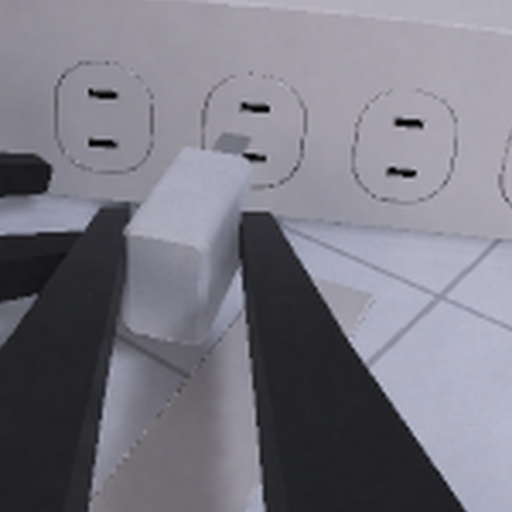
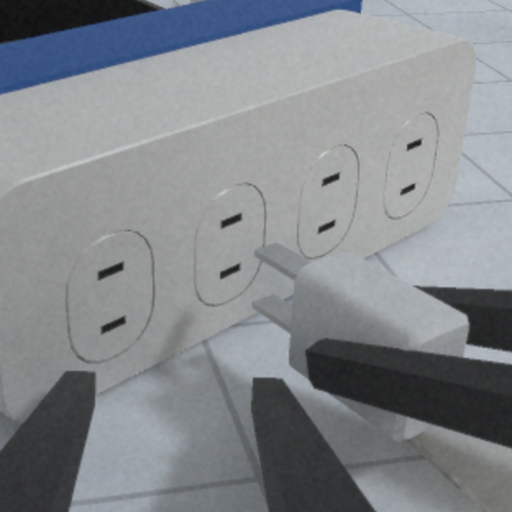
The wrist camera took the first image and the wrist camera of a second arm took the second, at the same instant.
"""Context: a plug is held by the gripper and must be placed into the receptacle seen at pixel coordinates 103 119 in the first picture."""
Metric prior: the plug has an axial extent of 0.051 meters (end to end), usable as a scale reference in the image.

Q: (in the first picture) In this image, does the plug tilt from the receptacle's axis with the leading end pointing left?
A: No
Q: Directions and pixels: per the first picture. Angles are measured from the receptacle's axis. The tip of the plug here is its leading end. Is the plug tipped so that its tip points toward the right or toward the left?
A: Its tip points toward the right.
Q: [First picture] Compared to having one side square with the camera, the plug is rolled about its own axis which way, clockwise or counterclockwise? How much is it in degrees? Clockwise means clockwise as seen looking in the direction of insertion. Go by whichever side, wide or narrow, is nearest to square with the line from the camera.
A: 23° counterclockwise
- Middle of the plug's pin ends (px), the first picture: (235,162)
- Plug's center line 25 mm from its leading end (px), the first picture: (203,219)
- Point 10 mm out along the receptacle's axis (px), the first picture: (93,138)
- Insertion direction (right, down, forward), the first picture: [0.11, -0.51, 0.85]
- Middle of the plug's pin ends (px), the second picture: (263,274)
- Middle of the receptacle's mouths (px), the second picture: (112,298)
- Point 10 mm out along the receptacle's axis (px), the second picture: (144,316)
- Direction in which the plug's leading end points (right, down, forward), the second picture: [-0.59, -0.46, 0.67]
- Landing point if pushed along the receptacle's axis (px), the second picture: (221,255)
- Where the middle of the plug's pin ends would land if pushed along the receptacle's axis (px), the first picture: (240,136)
